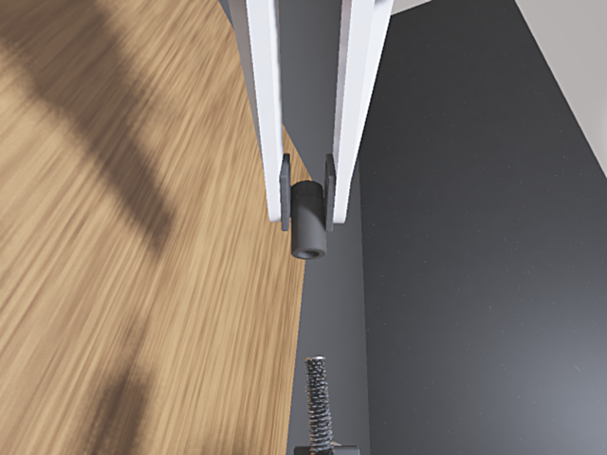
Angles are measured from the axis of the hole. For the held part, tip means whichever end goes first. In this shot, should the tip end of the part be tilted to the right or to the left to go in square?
It should be tilted to the right.

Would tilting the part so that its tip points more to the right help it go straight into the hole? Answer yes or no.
yes

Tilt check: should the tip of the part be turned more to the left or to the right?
right

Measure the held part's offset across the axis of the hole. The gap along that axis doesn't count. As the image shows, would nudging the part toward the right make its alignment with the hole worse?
Yes

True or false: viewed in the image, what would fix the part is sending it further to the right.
False
